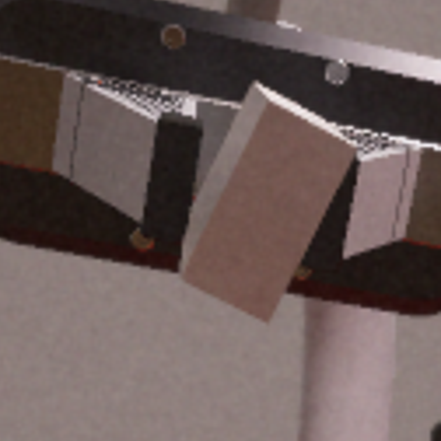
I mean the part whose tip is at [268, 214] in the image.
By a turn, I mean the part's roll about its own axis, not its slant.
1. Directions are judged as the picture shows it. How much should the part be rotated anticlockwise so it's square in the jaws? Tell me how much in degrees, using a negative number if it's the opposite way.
17
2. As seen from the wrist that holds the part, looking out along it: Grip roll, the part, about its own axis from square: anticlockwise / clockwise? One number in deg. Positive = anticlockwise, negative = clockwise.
17
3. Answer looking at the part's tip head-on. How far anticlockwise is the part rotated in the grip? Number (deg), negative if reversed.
-17
